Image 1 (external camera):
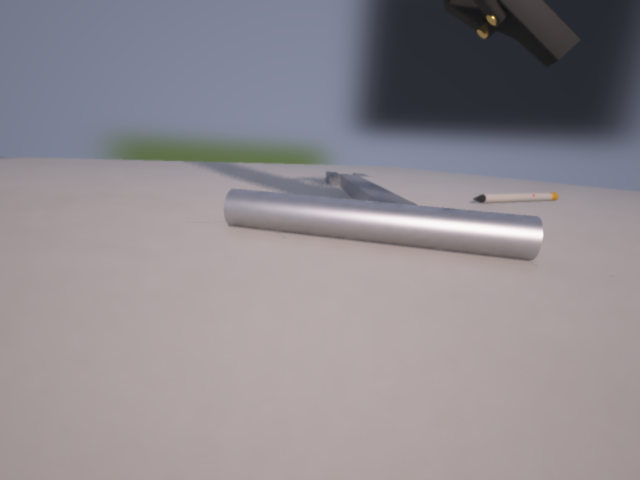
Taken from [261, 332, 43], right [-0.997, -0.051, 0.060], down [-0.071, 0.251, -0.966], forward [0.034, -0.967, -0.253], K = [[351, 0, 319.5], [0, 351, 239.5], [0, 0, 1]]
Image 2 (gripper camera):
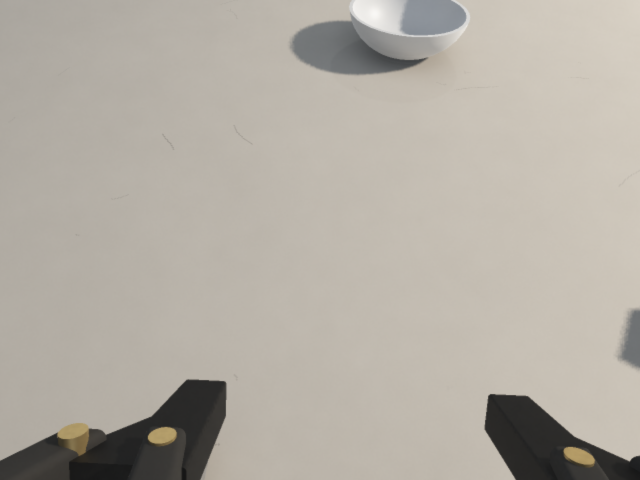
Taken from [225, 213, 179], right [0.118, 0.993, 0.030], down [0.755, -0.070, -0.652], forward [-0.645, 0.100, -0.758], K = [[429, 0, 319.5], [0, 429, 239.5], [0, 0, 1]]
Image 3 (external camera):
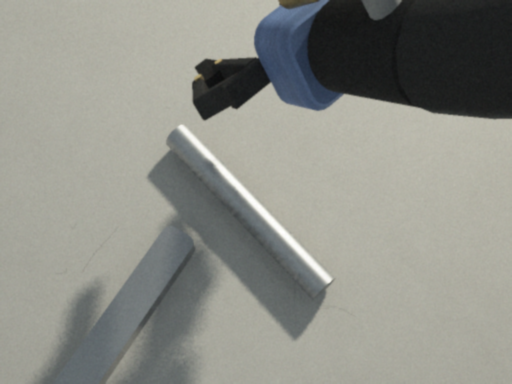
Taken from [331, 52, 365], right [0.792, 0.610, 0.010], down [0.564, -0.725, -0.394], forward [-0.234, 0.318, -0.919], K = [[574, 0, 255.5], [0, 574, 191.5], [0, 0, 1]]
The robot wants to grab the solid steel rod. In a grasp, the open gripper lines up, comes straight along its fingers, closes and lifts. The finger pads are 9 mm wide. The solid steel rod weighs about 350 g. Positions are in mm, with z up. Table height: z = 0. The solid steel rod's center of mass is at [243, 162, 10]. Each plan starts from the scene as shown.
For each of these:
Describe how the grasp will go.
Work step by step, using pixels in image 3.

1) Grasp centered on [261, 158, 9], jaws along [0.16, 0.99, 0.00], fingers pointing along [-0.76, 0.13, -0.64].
Open fingertips: [232, 258] and [298, 199]
Their height above the table: 9 mm
Way in: clear.
The fingers overlap it by 22 mm from their tips.
Width at the pads: 19 mm
Once gripped, the pads press on it head-on.
Weight: about 350 g
Center of mass: [246, 207]
The pads can hold that.
Answer: It's held firmly, and lifts cleanly.

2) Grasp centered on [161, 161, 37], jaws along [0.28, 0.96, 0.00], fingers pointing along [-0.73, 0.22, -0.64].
Open fingertips: [107, 146] and [186, 99]
Their height above the table: 37 mm
Way in: clear.
Between the pads: nothing. They close 18 mm to the side of it.
Answer: The fingers miss it, and close on air.

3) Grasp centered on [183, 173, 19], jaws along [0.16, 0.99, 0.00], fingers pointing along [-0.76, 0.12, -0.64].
Open fingertips: [153, 167] and [220, 114]
Their height above the table: 19 mm
Way in: clear.
The fingers overlap it by 6 mm from their tips.
They meet a corner or a slope.
That's too steep for friction to hold.
Answer: It slips out of the fingers as they lift.
